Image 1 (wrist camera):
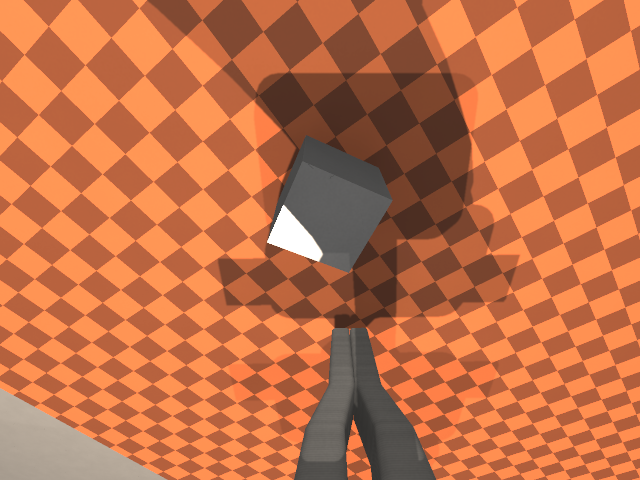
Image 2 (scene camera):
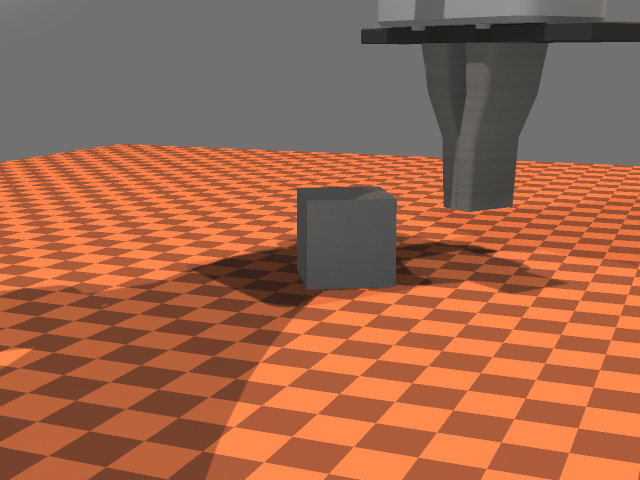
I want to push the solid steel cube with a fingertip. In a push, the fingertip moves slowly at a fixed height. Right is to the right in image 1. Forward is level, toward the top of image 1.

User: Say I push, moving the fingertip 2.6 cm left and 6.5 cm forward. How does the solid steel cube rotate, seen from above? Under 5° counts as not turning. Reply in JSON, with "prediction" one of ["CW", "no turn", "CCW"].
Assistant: {"prediction": "CW"}

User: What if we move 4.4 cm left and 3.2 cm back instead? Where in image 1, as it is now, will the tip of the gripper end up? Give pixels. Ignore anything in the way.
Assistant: (251, 395)

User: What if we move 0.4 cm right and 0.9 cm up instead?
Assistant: (360, 366)

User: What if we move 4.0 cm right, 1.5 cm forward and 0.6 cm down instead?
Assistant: (447, 310)

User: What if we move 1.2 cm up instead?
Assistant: (351, 372)
